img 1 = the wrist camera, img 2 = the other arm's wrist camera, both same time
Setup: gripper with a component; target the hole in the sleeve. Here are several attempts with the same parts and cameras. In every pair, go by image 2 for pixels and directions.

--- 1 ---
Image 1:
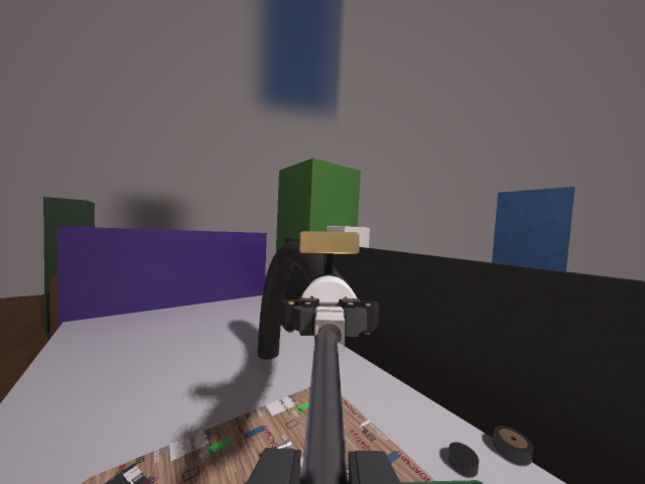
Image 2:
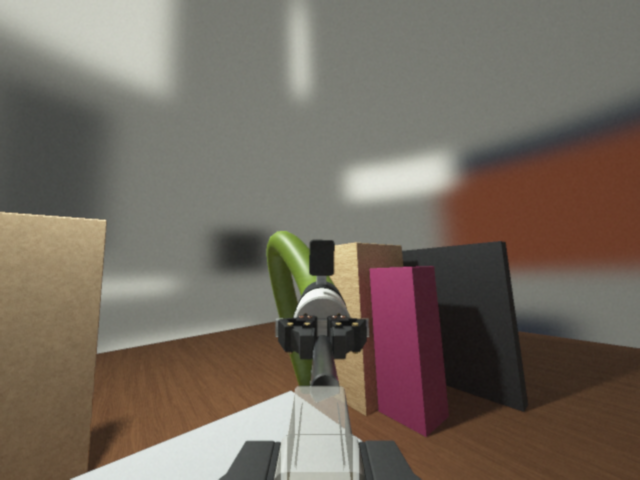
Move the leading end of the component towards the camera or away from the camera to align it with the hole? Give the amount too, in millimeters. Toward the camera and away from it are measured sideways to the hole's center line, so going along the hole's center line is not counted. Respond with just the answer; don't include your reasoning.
away, 1.0 mm

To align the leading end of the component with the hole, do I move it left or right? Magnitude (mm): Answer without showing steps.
left, 2.4 mm

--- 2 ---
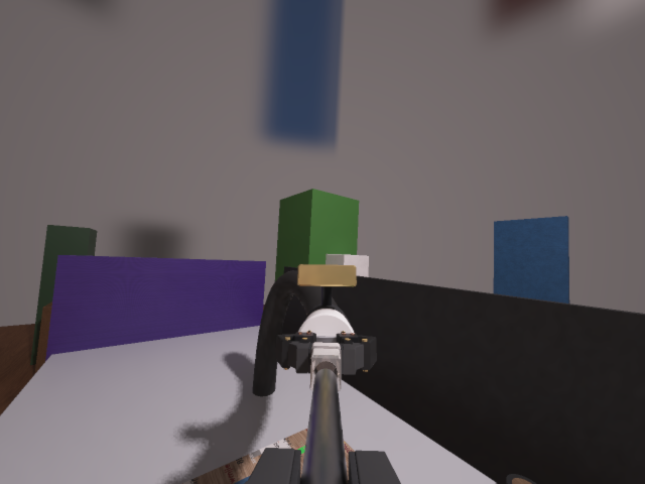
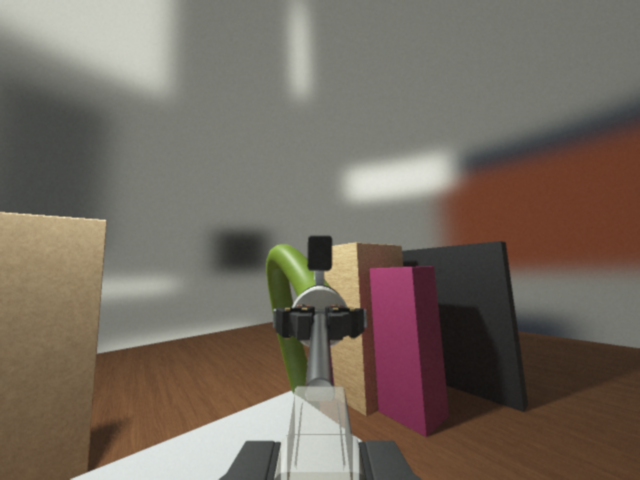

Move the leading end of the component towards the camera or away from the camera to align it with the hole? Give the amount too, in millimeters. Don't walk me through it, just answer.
0.0 mm

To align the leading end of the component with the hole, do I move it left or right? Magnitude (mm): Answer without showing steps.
0.0 mm

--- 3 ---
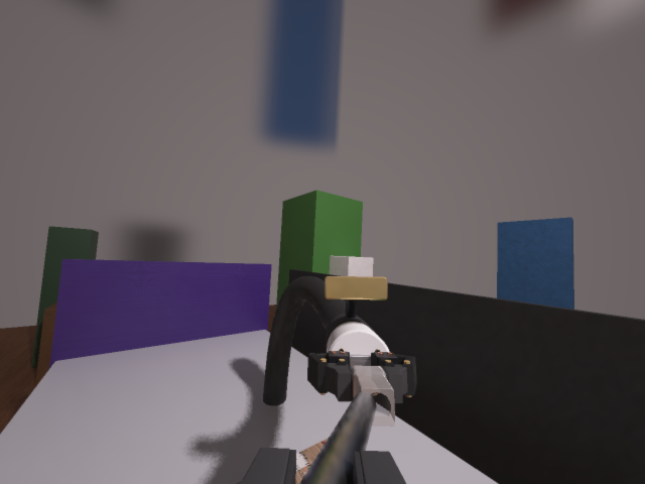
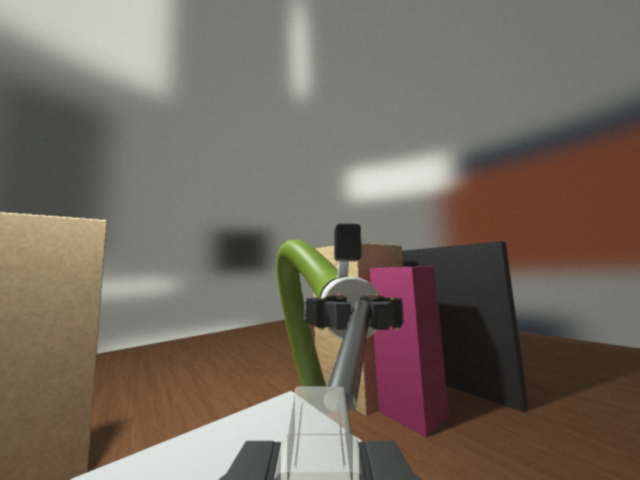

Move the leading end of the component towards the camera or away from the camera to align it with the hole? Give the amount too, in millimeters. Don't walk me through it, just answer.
away, 1.1 mm

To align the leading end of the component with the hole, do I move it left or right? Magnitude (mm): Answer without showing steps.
left, 8.3 mm
